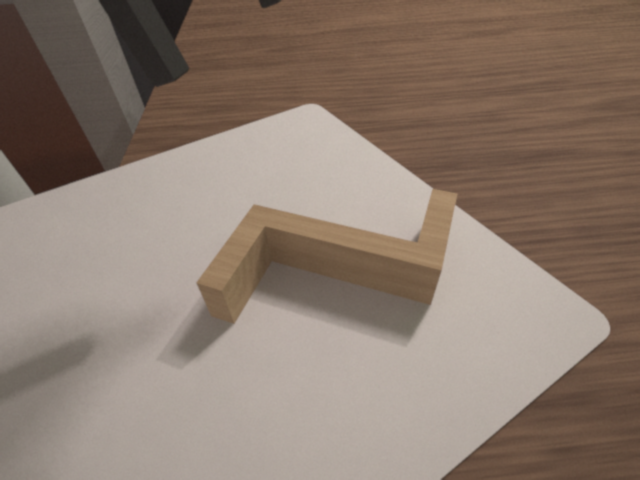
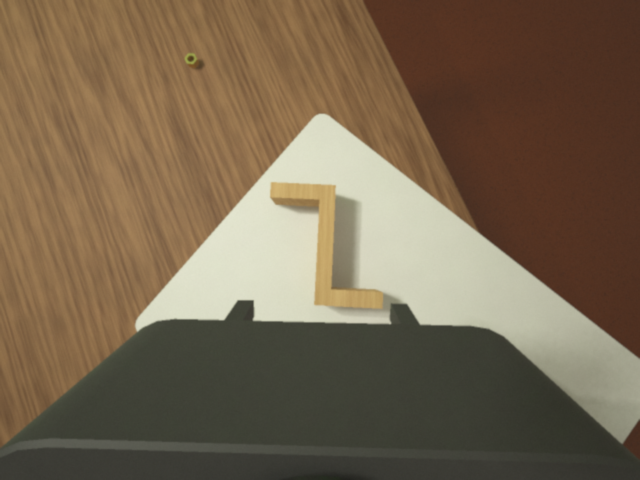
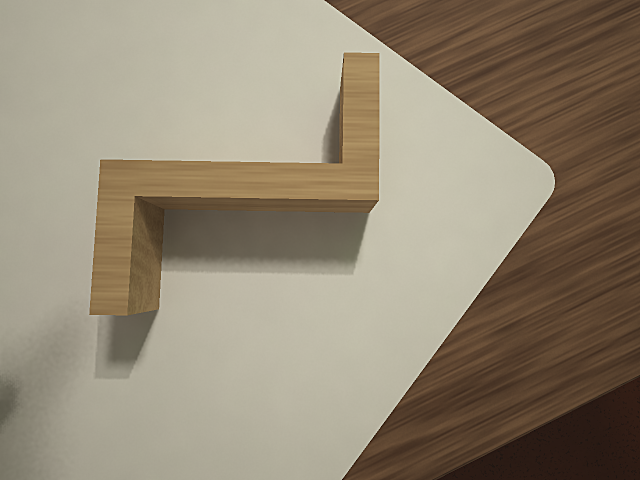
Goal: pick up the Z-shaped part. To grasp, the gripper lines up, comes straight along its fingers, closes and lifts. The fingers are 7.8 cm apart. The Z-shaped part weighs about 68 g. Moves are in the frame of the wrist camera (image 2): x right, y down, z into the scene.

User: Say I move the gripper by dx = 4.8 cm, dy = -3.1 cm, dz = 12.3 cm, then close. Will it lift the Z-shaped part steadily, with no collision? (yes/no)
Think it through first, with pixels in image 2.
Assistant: Open fingertips: (329, 247) and (404, 248)
Their height above the table: 1.6 cm
Way in: a finger hits the Z-shaped part at (329, 256).
Answer: no

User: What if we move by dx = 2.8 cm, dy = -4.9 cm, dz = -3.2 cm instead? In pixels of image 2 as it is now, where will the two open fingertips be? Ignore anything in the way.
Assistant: (298, 218) and (469, 221)

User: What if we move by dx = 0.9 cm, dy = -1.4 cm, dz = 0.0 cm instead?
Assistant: (270, 283) and (406, 286)
